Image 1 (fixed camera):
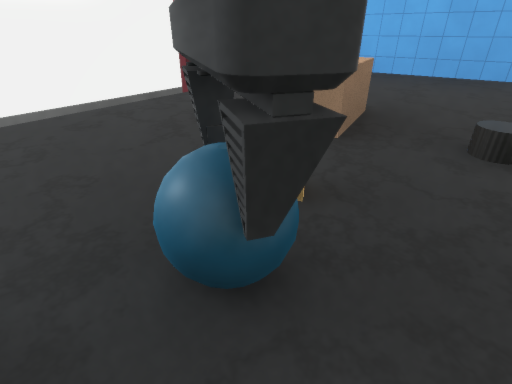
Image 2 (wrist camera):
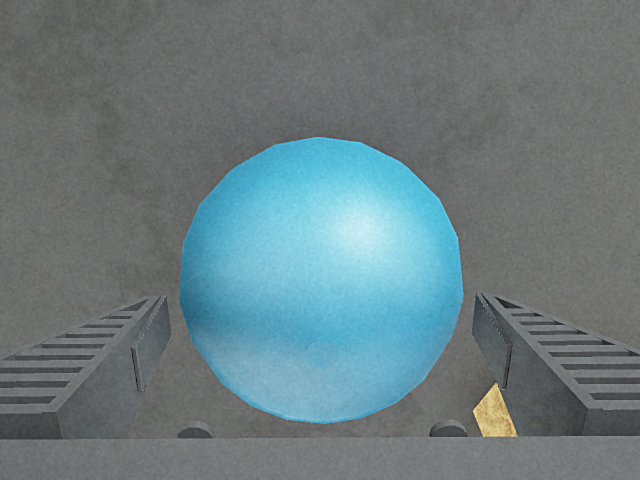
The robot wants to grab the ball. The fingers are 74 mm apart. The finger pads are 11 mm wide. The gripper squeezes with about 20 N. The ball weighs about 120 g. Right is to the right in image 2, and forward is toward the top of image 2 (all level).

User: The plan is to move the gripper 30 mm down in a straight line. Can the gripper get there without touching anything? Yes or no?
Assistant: No
